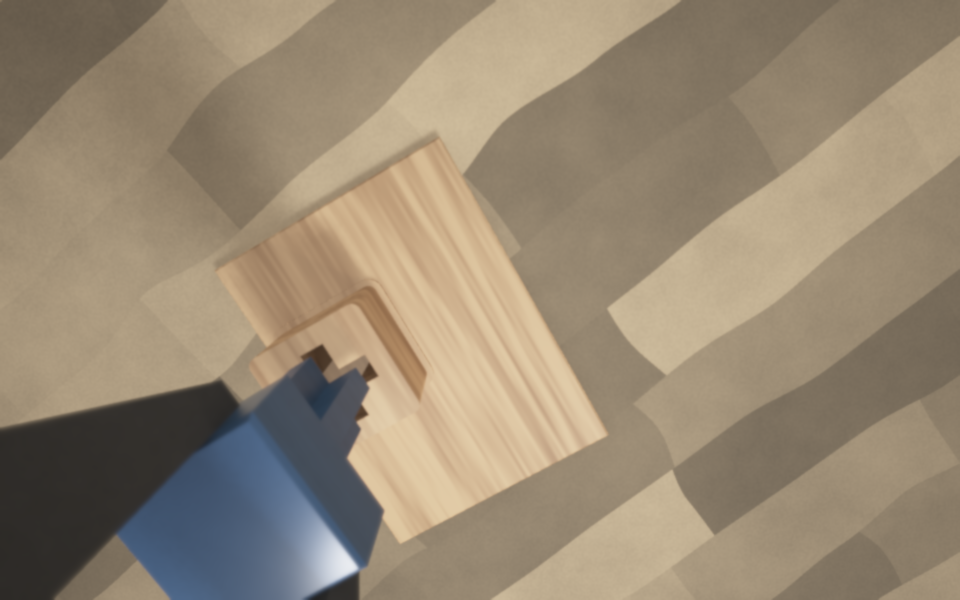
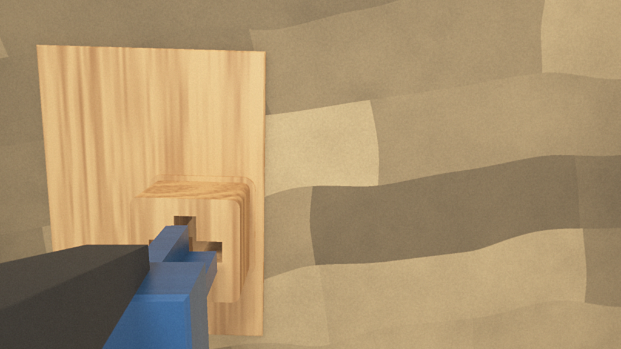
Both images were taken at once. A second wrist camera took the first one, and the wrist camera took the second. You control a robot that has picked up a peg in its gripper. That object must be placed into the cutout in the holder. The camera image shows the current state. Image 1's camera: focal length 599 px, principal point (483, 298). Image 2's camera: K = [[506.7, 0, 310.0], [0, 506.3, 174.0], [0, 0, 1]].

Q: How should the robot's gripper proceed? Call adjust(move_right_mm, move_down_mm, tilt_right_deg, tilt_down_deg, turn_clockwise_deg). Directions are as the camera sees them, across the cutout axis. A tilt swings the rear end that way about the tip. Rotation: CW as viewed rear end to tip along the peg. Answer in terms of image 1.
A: adjust(0.2, -0.2, 1, -1, 2)
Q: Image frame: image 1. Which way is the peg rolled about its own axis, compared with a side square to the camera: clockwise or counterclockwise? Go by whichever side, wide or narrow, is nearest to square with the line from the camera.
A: clockwise
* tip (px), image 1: (326, 399)
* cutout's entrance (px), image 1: (335, 386)
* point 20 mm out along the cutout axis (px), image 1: (316, 415)
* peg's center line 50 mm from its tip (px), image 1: (251, 507)
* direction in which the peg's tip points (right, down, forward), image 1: [0.01, -0.23, 0.97]
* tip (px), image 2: (178, 261)
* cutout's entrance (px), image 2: (185, 251)
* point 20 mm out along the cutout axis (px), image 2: (168, 275)
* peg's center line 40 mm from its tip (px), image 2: (138, 325)
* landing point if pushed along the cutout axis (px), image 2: (186, 251)
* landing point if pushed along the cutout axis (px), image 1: (334, 386)
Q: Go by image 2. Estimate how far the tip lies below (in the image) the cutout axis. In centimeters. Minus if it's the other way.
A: 0.0
